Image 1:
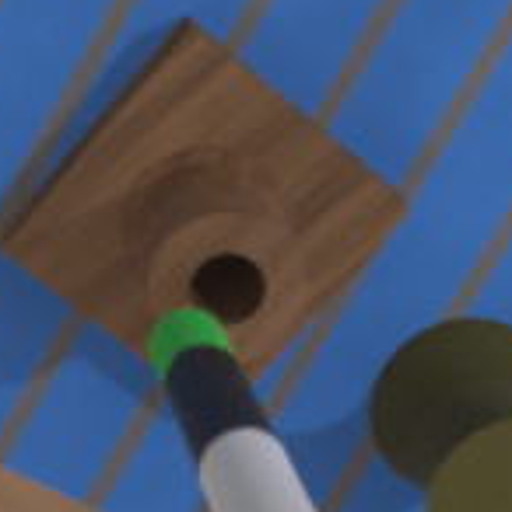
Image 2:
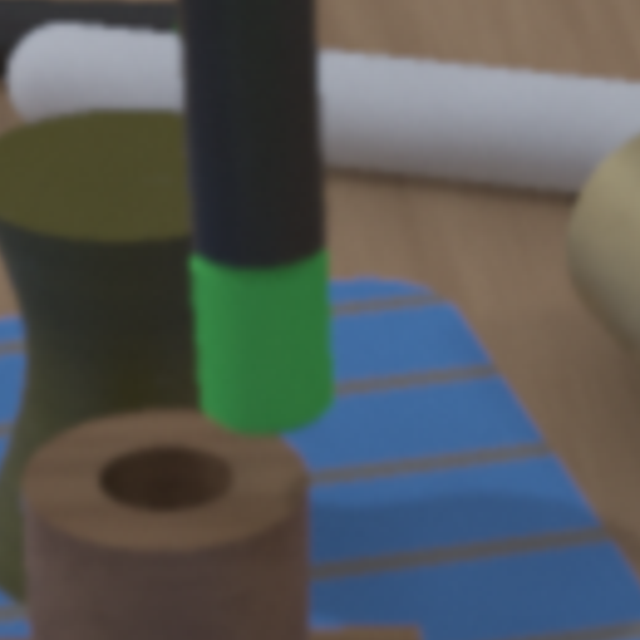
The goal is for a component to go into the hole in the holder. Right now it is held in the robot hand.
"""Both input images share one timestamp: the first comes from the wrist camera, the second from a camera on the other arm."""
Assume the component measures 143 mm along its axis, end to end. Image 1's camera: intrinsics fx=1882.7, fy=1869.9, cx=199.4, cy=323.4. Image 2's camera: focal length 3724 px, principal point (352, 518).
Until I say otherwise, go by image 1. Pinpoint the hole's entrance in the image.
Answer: (227, 289)

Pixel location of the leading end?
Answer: (185, 341)

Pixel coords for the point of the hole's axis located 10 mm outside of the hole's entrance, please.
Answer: (235, 313)

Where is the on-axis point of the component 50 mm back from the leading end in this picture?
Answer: (255, 496)

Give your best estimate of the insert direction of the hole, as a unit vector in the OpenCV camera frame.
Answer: [-0.09, -0.34, 0.93]

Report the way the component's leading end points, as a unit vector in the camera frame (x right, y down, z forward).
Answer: [-0.17, -0.35, 0.92]

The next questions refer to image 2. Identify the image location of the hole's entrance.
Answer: (166, 478)

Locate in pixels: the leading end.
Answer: (269, 412)

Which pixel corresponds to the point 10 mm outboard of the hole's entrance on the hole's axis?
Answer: (163, 367)

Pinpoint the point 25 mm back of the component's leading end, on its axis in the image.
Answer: (252, 115)

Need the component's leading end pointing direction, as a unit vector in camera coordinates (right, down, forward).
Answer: [0.04, 0.90, 0.44]

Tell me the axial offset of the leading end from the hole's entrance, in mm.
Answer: 6.4 mm

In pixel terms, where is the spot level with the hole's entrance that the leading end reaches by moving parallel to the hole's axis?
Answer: (269, 483)

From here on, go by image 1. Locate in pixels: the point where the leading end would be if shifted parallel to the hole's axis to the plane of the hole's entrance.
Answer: (181, 325)

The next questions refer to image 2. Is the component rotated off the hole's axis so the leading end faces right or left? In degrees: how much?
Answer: Right, 3°

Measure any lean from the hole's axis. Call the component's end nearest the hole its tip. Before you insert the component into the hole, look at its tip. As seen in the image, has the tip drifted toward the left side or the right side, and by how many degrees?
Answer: The right side, 3 degrees

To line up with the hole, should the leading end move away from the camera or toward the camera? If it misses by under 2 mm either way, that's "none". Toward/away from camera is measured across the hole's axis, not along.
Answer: none

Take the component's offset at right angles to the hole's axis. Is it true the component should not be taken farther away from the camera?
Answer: No

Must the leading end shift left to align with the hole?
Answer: Yes

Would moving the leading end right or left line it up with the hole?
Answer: Left

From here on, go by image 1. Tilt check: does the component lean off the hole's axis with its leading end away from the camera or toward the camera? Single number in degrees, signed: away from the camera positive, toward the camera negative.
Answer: -1
